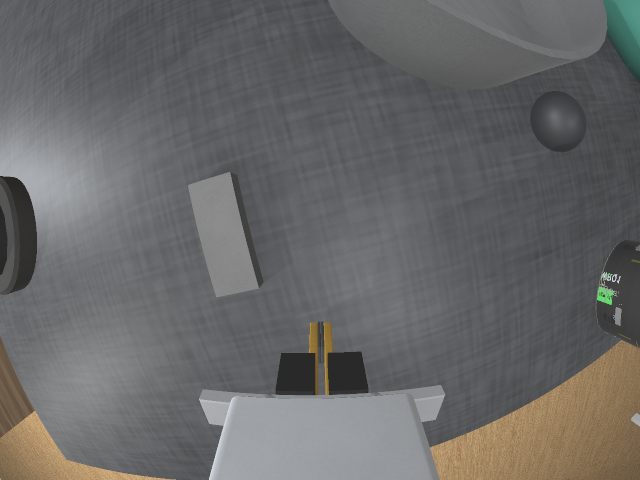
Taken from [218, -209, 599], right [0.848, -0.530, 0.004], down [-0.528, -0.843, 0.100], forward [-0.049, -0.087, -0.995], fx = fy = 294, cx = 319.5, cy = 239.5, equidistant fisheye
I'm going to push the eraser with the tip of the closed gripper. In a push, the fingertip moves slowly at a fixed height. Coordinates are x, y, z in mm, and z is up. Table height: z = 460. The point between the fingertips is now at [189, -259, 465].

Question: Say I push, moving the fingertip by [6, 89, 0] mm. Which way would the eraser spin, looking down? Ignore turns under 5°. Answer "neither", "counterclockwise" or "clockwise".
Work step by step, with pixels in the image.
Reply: The push goes from [320, 329] to [231, 167].
In the image, it goes mostly up.
The center of mass is at [225, 235].
The push's line passes right of the center of mass.
Pushing up, right of the center of mass, turns it counterclockwise.
Answer: counterclockwise

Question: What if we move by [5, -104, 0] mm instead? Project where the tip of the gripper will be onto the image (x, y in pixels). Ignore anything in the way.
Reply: [415, 443]

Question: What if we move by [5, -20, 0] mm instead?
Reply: [350, 354]

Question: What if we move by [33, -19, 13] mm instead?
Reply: [404, 335]

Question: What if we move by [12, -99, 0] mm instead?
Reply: [421, 434]

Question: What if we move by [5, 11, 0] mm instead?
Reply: [317, 306]

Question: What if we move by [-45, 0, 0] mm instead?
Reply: [247, 368]
